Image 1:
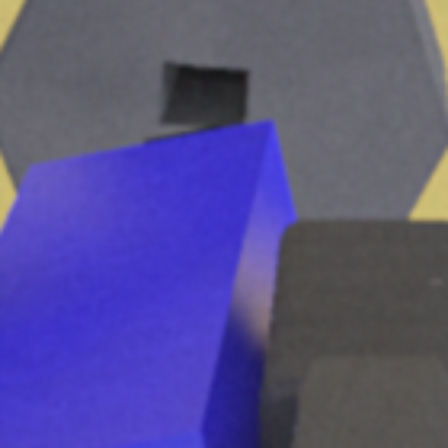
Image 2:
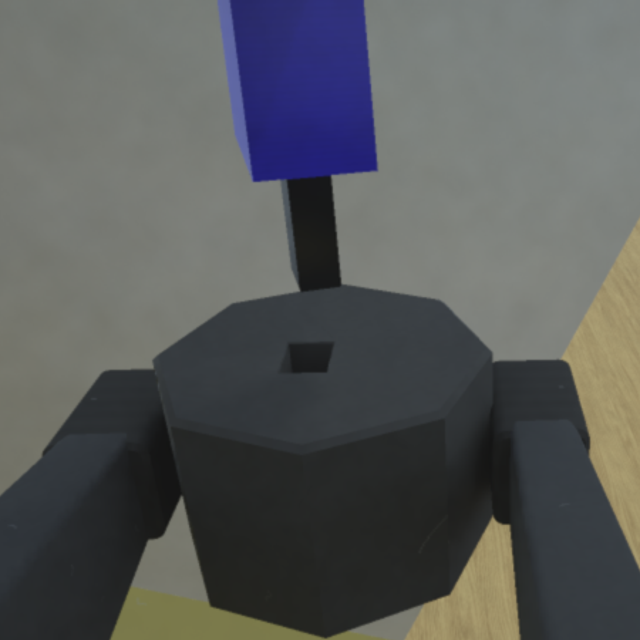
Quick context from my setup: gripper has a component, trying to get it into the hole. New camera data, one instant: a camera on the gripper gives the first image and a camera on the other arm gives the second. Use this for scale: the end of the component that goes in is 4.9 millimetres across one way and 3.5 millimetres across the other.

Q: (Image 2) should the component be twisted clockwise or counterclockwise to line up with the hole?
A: clockwise
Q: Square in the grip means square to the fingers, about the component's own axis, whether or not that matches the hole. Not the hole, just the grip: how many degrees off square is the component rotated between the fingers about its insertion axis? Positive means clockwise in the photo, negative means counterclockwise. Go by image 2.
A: -12°
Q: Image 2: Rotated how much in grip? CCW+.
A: +12°
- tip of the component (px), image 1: (190,156)
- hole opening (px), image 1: (203,97)
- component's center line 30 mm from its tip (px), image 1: (129,353)
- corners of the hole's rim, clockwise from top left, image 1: (162,62), (248,70), (244,131), (159,123)
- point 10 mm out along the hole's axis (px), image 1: (189,143)
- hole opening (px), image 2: (307,356)
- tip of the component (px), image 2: (316,278)
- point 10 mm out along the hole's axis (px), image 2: (294,255)
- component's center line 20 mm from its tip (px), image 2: (289,36)
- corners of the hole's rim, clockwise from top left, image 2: (288,342), (333,342), (326,371), (278,372)
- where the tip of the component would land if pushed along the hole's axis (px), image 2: (324,356)
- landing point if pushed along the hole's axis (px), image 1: (202,120)
